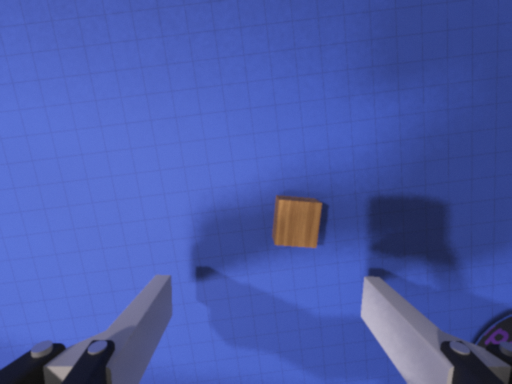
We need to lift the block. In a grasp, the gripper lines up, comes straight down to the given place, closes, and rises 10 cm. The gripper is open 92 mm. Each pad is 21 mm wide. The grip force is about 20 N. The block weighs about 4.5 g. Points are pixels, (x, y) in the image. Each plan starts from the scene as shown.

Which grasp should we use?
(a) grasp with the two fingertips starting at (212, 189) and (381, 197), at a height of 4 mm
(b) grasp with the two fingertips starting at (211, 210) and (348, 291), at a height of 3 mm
(a)

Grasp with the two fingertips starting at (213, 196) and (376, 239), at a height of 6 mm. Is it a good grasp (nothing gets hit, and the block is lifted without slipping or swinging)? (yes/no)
yes

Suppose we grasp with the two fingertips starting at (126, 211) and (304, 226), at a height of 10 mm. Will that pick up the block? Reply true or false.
false

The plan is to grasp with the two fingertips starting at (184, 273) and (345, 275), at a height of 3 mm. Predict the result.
The fingers miss it, and close on air.

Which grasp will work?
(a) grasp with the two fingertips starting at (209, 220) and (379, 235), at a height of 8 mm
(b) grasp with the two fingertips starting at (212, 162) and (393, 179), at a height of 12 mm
(a)

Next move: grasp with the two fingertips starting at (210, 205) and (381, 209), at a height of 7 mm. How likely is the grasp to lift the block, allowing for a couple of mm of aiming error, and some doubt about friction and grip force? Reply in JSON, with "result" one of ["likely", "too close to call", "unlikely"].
{"result": "likely"}
